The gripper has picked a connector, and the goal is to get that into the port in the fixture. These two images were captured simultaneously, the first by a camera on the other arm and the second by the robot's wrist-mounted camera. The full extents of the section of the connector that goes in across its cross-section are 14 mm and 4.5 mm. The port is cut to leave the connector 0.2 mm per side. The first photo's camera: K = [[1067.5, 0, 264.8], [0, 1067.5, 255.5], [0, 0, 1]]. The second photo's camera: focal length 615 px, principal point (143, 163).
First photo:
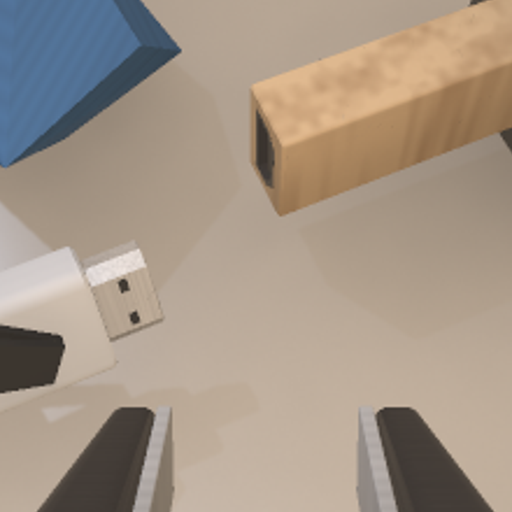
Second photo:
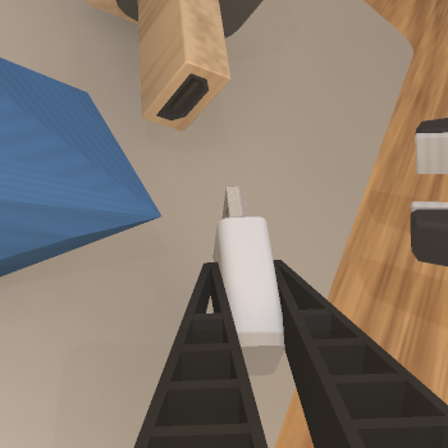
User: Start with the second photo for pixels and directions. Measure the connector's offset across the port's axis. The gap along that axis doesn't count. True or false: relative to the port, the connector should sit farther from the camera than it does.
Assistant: False
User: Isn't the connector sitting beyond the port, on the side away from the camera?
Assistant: Yes
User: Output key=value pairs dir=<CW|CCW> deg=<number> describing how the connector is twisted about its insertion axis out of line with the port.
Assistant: dir=CCW deg=30
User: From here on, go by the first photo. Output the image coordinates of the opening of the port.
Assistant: (264, 154)
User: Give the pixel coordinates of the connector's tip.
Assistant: (151, 283)
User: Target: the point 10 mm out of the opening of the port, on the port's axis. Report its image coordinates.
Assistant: (206, 175)
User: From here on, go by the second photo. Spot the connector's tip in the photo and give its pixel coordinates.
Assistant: (233, 202)
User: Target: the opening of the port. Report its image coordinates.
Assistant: (184, 99)
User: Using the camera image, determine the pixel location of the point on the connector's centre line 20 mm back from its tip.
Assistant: (244, 283)
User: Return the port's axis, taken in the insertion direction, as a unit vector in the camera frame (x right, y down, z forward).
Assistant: [-0.03, -0.80, 0.60]
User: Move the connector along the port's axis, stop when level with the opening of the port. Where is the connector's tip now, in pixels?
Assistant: (222, 121)
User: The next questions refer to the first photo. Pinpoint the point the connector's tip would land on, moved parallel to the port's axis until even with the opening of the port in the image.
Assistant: (298, 226)
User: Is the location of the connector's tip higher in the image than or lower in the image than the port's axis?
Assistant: lower
